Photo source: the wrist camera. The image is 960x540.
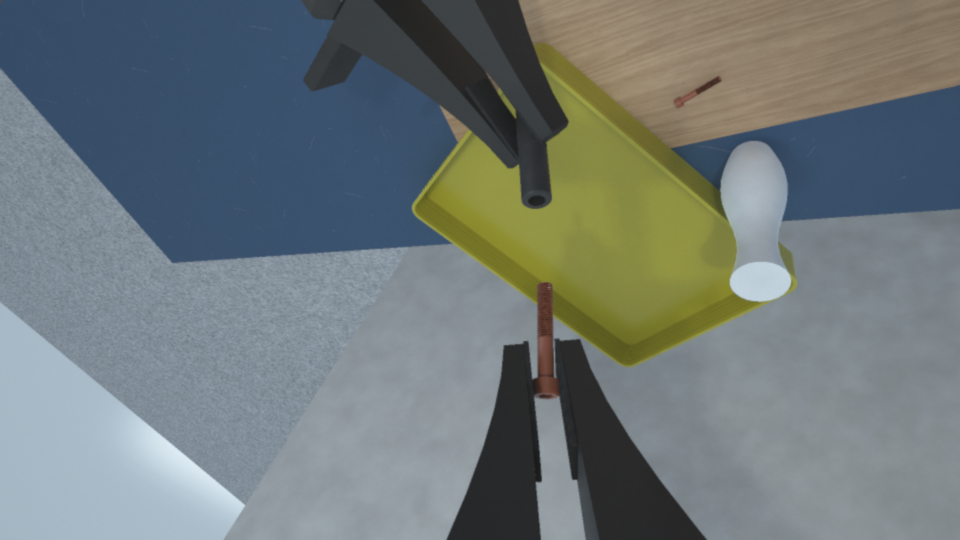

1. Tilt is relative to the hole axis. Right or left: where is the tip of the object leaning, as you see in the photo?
right

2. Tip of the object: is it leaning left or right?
Right.

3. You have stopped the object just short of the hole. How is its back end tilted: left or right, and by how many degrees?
Left, 4°

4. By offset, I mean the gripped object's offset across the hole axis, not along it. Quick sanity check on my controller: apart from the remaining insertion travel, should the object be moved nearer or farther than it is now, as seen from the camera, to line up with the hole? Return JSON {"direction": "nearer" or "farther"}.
{"direction": "farther"}
